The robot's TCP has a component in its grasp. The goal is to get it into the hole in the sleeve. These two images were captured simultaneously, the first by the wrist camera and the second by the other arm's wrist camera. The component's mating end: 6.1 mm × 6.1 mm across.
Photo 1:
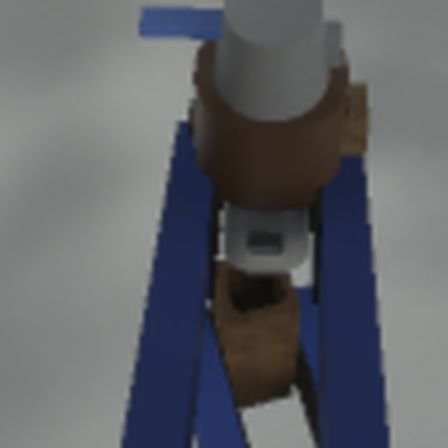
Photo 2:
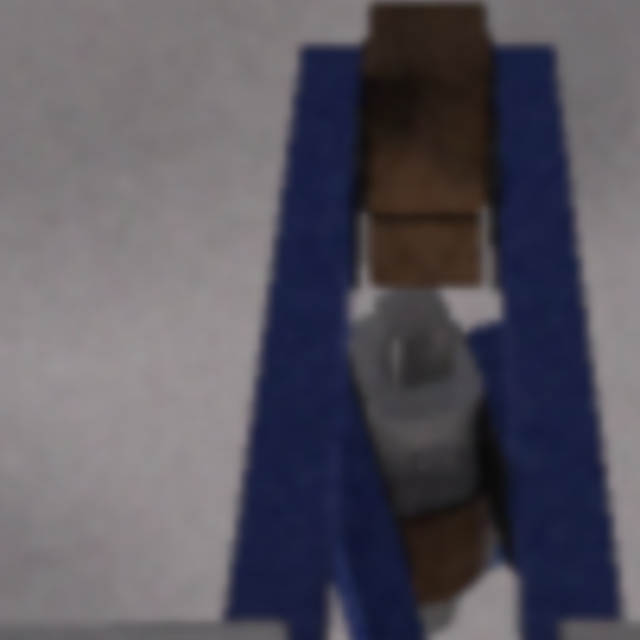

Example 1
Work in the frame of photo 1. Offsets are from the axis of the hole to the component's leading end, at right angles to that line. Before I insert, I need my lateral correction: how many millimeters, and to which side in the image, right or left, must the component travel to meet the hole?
1.2 mm, left
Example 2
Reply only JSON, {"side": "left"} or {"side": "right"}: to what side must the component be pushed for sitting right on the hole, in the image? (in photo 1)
{"side": "left"}
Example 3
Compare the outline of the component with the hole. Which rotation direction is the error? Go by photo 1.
Clockwise
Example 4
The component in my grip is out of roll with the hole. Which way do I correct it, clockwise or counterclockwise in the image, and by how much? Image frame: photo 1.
Counterclockwise, by 19°.
